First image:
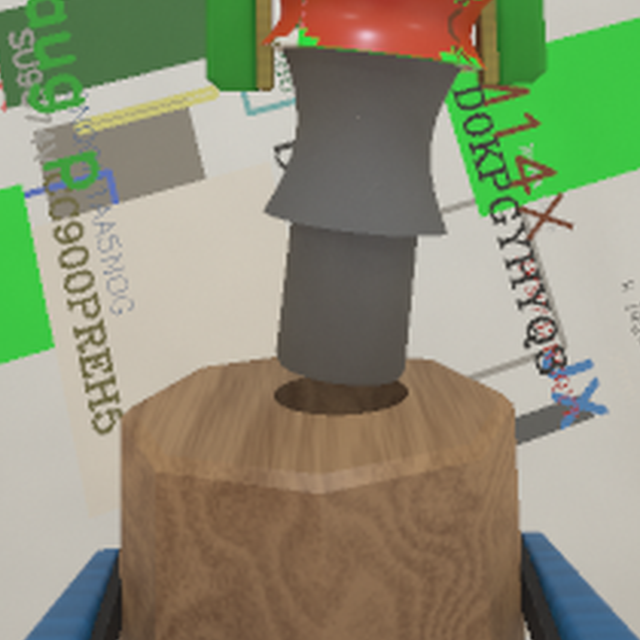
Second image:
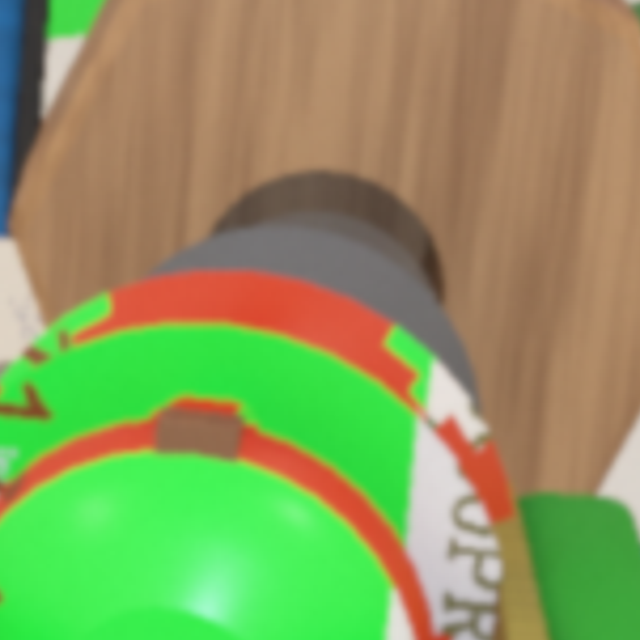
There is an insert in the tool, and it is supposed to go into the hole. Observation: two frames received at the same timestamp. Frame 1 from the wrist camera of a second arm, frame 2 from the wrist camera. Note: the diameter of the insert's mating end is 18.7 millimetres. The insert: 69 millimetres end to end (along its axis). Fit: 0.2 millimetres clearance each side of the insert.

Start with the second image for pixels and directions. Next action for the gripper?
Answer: Swing the insert's tail end 8 deg right, pivoting on its tip. Move the insert 2 mm closer to the camera. Then guide it straight in.
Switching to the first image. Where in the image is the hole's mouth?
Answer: (341, 392)
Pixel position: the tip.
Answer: (339, 366)
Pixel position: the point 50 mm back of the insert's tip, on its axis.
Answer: (375, 21)
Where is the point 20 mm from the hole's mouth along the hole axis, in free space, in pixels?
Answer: (337, 246)
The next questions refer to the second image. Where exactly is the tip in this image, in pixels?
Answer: (318, 329)
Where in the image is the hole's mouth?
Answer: (319, 292)
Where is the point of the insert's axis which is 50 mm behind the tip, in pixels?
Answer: (218, 581)
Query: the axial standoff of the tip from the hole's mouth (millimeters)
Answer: 3 mm
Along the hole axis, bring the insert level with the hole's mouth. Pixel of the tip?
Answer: (317, 317)
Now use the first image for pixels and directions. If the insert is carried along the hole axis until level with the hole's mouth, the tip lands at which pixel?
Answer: (340, 388)
